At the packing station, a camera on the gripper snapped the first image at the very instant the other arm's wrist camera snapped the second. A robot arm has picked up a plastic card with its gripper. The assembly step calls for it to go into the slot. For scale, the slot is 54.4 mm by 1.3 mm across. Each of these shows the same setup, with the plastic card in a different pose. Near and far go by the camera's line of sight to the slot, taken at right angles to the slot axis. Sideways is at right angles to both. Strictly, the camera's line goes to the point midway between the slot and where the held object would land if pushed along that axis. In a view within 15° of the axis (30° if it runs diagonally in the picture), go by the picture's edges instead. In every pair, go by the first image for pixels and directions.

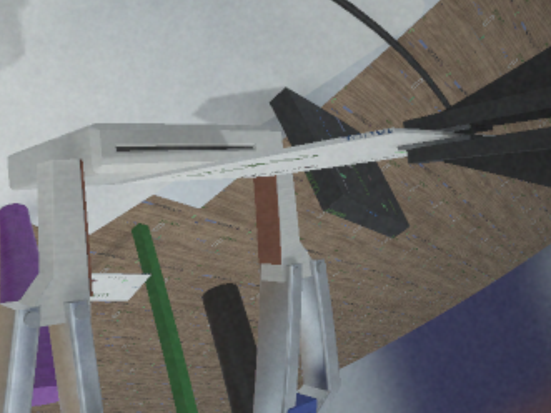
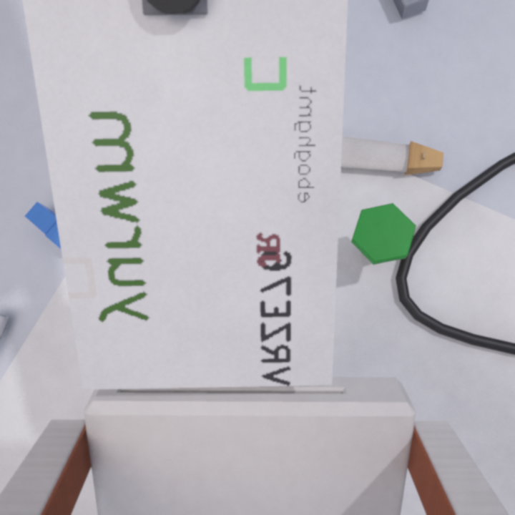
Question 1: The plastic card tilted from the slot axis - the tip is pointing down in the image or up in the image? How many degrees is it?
1° down
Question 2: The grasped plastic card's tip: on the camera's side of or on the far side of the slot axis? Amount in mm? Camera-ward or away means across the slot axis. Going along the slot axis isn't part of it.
5.9 mm to the camera's side
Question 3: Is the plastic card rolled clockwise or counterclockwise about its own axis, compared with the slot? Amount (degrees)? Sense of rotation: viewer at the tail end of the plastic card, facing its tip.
0°
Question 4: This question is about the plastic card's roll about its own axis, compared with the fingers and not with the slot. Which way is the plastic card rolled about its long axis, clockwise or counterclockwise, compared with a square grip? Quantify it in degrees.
1° clockwise
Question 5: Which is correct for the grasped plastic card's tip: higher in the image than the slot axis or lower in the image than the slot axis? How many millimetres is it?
9.4 mm lower
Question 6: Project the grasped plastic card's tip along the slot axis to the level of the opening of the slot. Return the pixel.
(183, 180)

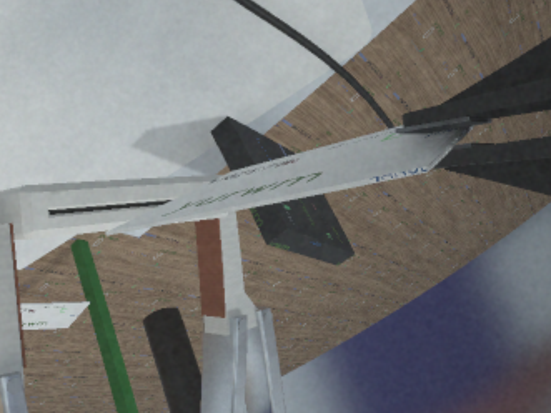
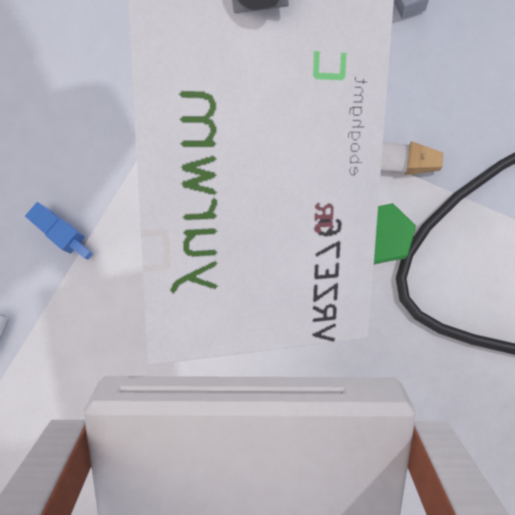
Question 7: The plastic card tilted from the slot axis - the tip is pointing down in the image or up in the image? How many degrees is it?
5° down
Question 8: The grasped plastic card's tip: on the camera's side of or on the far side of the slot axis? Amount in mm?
7.7 mm to the far side
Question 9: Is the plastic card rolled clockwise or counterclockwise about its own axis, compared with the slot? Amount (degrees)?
15° counterclockwise
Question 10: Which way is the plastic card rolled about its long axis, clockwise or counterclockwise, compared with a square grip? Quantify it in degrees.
15° counterclockwise
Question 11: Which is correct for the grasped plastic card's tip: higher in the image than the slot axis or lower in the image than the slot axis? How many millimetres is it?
0.0 mm
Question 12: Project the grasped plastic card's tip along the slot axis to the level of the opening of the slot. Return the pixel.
(151, 202)

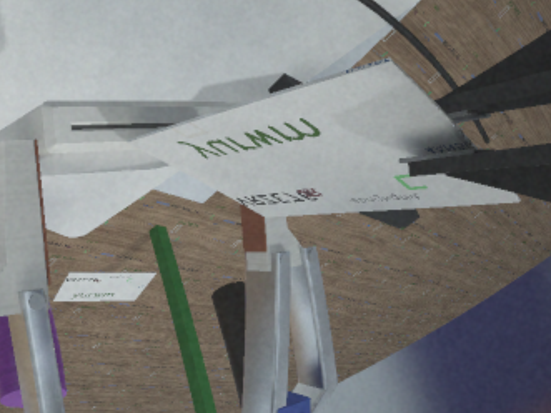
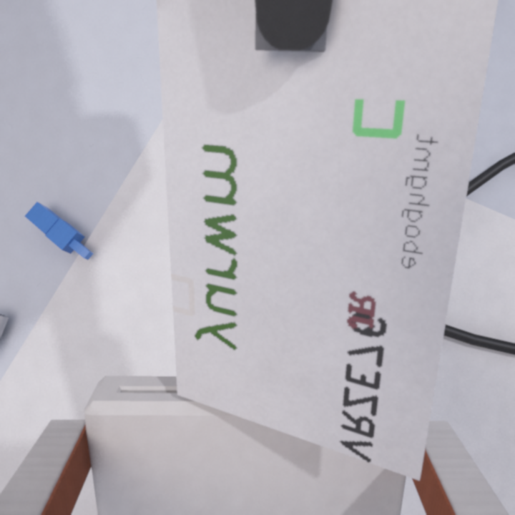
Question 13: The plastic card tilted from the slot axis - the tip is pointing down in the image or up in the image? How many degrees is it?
0°
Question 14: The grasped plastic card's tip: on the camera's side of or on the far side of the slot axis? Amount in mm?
8.9 mm to the far side
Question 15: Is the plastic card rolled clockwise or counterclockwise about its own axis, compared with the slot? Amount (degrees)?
27° clockwise
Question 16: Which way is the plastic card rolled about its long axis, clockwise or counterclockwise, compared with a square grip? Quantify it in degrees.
27° clockwise
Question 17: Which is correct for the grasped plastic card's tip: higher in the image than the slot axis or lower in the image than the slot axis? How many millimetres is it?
18.7 mm lower
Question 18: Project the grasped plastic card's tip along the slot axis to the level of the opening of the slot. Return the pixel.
(197, 181)

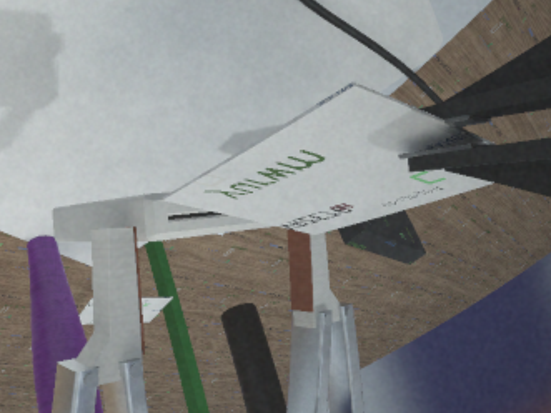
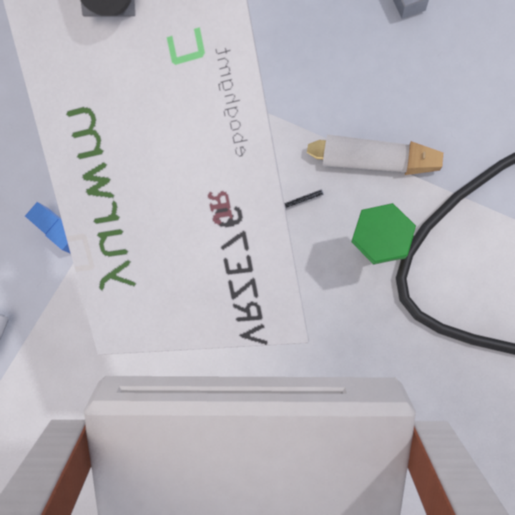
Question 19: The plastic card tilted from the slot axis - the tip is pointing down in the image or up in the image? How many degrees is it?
9° down
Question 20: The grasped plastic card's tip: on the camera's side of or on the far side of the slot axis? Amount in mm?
8.3 mm to the camera's side
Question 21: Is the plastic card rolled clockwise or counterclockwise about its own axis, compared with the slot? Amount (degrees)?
17° clockwise
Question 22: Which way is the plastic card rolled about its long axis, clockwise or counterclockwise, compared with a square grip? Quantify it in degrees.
16° clockwise
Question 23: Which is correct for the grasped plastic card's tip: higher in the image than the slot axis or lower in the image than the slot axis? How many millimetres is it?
2.1 mm lower
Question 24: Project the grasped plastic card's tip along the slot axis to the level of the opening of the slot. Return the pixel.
(217, 218)

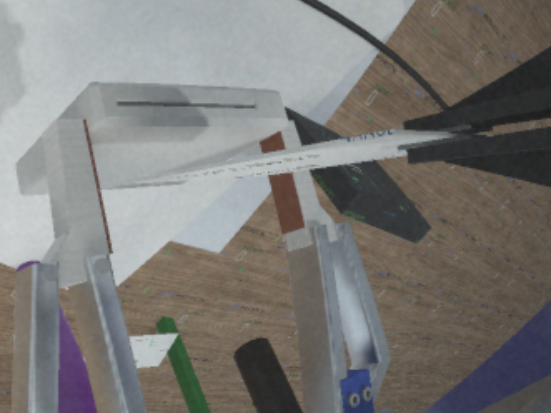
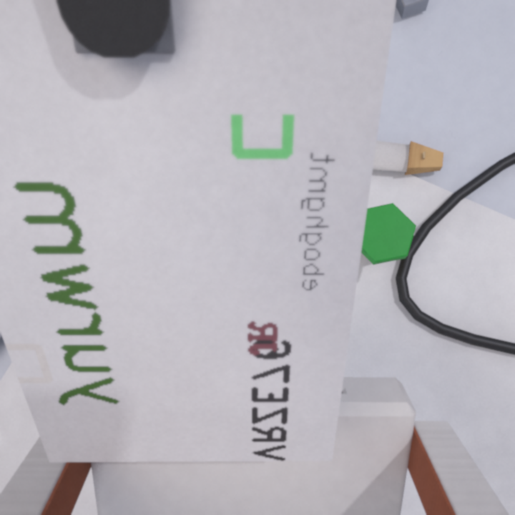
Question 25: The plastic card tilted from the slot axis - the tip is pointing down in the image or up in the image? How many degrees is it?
11° up
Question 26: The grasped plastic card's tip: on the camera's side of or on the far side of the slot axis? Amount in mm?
16.3 mm to the camera's side
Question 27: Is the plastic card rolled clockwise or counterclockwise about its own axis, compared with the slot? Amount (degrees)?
0°
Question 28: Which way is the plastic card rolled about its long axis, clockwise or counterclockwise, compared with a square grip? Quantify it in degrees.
0°
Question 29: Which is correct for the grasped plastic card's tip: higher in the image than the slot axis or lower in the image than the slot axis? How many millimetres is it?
19.8 mm lower
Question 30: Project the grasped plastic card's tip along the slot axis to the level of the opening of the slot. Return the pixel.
(195, 180)
